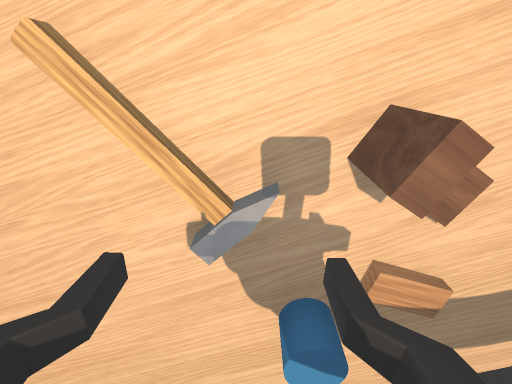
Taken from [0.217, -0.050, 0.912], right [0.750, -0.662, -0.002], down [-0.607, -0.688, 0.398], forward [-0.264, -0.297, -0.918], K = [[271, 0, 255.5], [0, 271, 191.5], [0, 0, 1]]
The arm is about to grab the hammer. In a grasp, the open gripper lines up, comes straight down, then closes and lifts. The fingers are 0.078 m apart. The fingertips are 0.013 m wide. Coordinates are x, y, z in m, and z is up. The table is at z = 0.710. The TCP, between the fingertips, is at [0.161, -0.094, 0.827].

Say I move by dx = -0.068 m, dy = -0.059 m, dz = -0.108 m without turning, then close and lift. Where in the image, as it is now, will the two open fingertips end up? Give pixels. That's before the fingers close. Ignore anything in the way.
[185, 268] and [273, 270]

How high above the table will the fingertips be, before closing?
0.009 m

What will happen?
The fingers miss it, and close on air.
